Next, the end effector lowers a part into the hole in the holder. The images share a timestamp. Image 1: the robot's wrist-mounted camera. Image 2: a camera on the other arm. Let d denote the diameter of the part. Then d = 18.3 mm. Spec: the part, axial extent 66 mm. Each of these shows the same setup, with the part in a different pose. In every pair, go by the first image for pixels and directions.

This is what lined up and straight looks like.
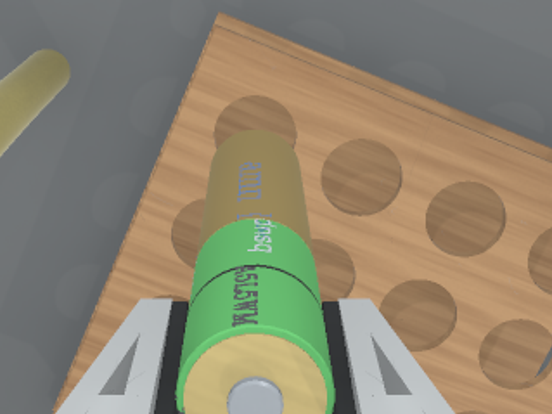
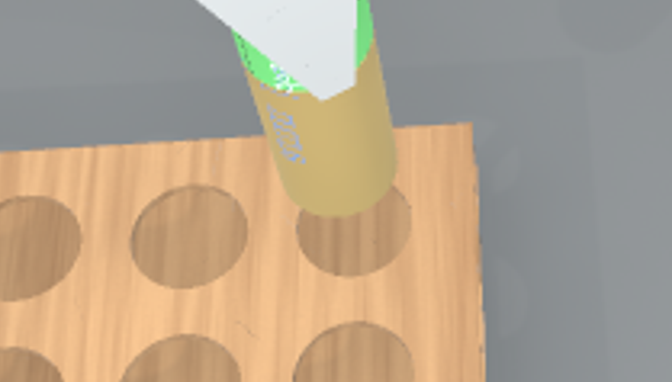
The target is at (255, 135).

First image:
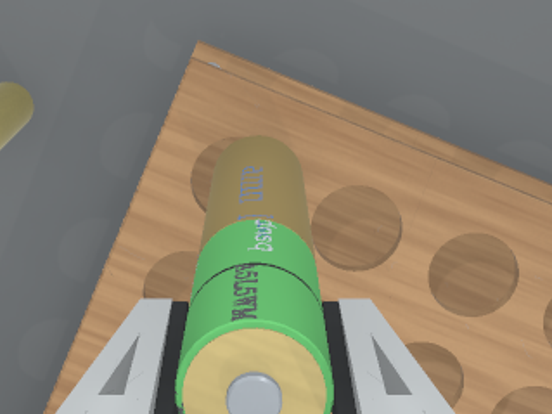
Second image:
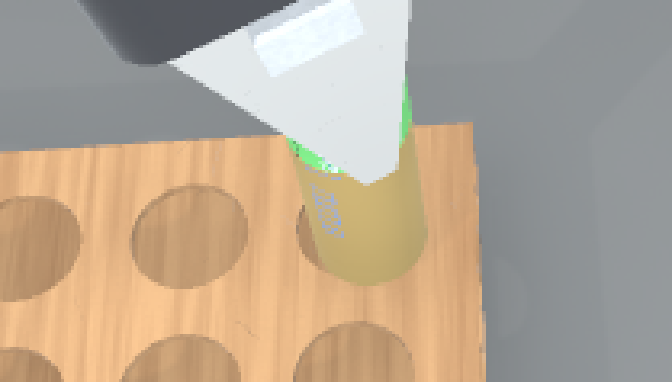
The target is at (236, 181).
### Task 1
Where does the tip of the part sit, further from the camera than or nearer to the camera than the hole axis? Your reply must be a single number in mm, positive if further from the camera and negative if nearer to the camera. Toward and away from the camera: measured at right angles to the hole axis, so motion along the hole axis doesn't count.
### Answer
-1.7
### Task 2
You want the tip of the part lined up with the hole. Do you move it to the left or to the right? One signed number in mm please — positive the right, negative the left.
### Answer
-4.3
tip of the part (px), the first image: (257, 178)

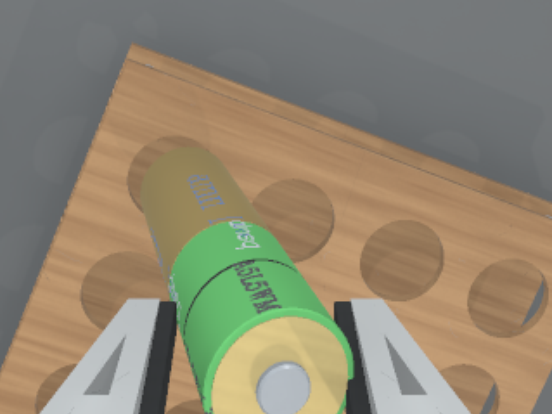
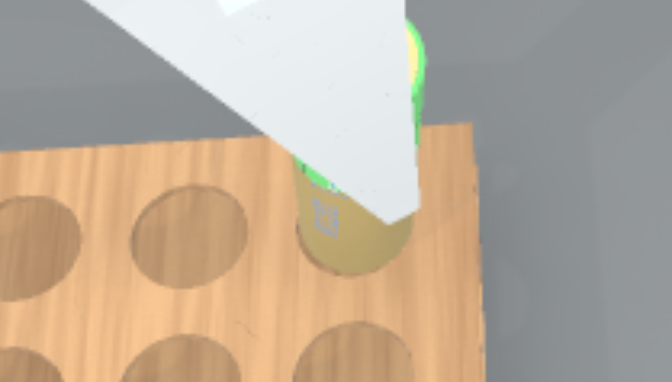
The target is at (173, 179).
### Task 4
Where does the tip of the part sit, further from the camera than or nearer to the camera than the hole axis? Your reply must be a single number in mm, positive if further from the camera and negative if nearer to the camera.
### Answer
-0.2
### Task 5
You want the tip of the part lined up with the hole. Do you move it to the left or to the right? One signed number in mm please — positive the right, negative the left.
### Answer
-2.5
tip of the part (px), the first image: (185, 190)

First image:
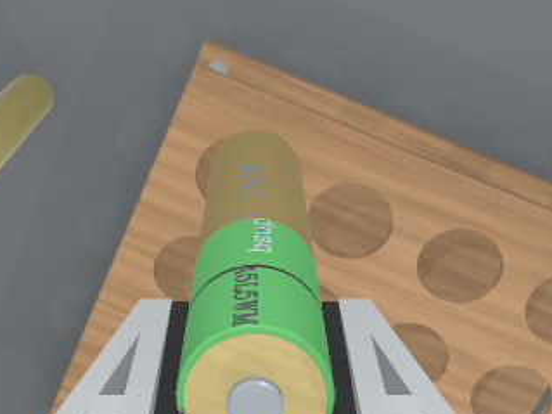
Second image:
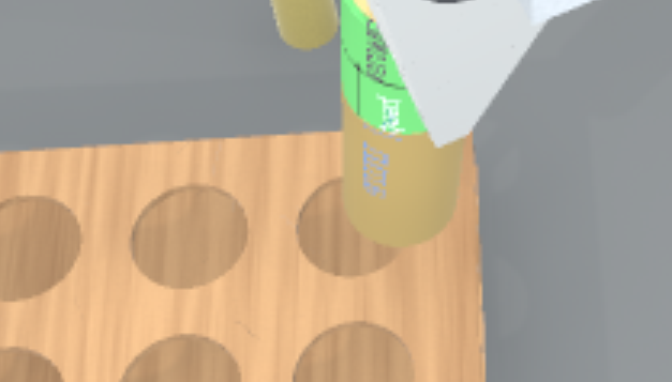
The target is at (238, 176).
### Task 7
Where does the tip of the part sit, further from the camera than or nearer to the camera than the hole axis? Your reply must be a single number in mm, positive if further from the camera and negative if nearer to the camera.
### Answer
-8.1
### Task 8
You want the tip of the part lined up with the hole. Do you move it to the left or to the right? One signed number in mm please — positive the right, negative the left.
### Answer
-3.4
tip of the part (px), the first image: (255, 171)

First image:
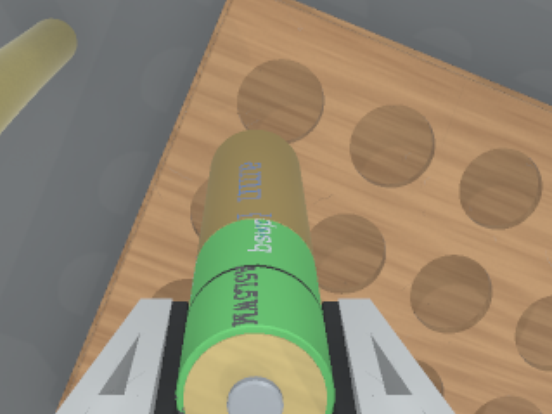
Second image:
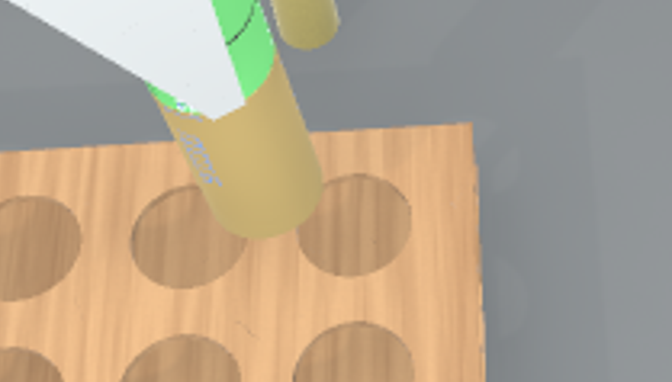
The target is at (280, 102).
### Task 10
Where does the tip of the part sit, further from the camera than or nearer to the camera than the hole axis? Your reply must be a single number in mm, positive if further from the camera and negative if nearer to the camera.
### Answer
9.5
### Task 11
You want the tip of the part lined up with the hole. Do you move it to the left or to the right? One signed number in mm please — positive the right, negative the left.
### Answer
8.4
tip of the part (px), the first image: (255, 171)
